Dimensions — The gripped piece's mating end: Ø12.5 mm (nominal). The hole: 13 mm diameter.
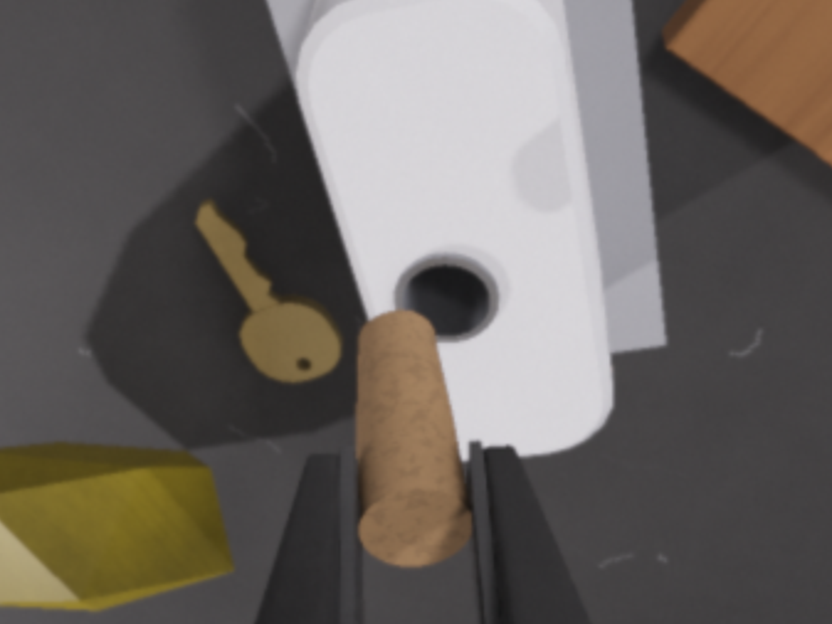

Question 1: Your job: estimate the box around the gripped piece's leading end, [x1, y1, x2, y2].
[359, 310, 435, 370]
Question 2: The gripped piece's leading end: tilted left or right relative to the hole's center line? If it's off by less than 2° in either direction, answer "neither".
left
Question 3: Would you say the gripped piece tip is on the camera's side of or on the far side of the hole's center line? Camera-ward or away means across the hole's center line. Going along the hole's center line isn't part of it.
camera's side
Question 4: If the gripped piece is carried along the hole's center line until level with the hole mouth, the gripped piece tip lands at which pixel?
x=403, y=288
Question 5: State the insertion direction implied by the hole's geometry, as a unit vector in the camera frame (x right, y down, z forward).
[0.05, -0.70, 0.71]
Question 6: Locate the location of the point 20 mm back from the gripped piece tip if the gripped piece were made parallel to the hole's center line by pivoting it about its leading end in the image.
x=386, y=438
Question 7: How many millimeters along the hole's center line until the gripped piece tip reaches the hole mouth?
12.5 mm
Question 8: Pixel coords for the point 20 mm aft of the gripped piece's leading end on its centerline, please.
x=407, y=439
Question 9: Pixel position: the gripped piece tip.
x=397, y=341
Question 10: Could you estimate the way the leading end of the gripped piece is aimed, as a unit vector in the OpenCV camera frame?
[-0.08, -0.70, 0.71]
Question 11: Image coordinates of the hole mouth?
x=446, y=301
